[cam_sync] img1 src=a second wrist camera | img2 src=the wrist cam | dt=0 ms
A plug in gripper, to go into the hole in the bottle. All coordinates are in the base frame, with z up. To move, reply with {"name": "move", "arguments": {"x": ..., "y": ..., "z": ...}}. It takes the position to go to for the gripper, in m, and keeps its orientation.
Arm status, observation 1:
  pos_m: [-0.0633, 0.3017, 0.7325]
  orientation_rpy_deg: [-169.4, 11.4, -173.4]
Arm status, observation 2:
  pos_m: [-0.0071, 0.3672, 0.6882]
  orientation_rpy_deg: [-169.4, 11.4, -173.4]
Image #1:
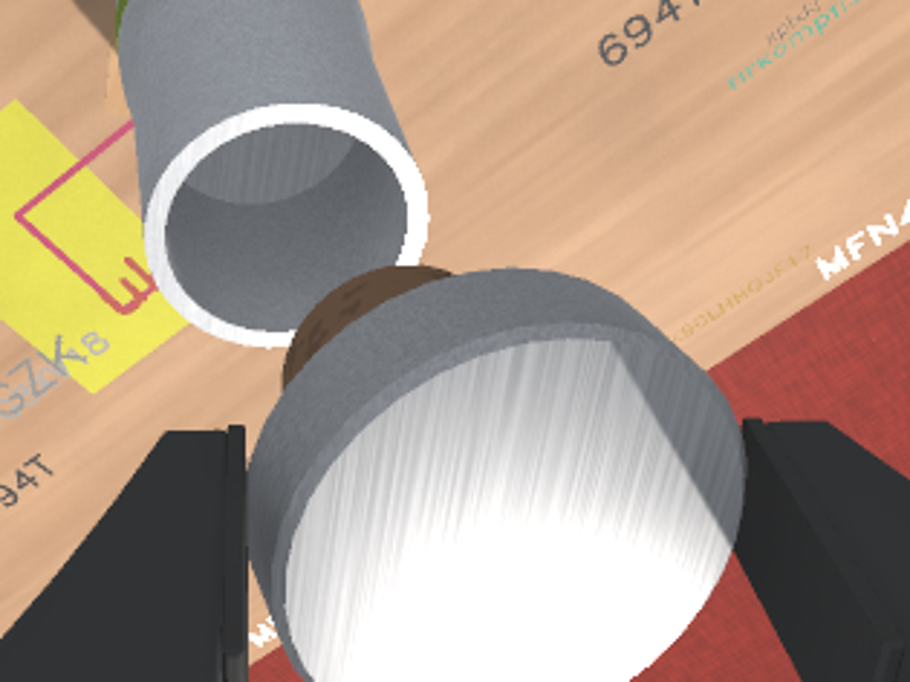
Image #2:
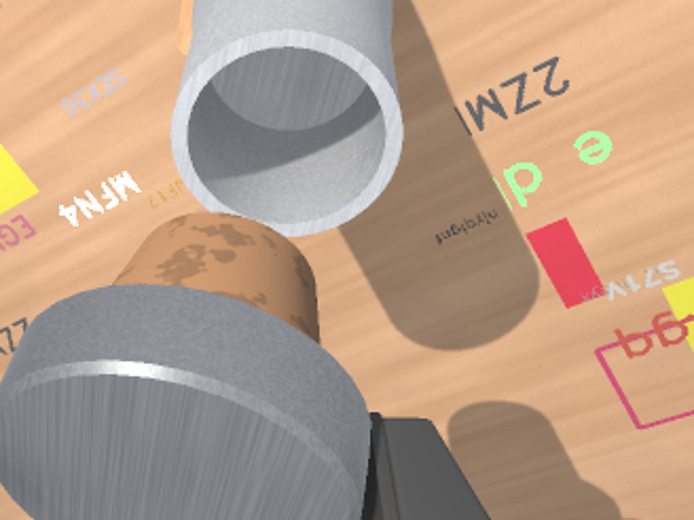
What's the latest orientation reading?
[-169.4, 11.4, -173.4]
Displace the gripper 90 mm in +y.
{"name": "move", "arguments": {"x": -0.0071, "y": 0.4572, "z": 0.6882}}
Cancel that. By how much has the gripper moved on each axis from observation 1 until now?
[0.0562, 0.0655, -0.0443]
